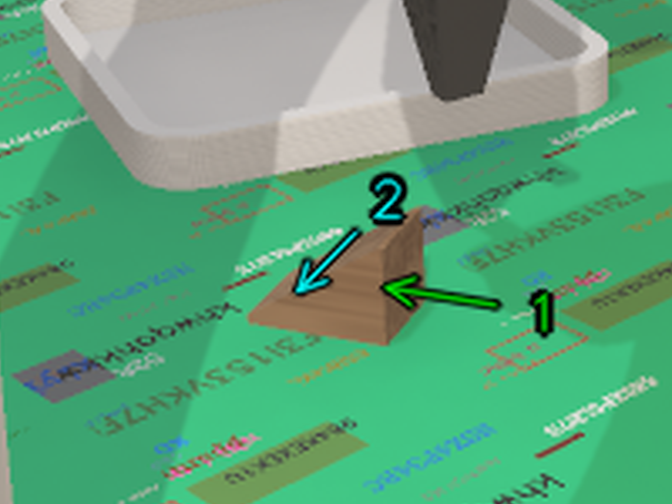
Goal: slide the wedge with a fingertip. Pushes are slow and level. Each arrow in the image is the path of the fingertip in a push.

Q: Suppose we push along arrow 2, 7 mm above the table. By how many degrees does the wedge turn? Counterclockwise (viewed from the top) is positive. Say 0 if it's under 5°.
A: 42
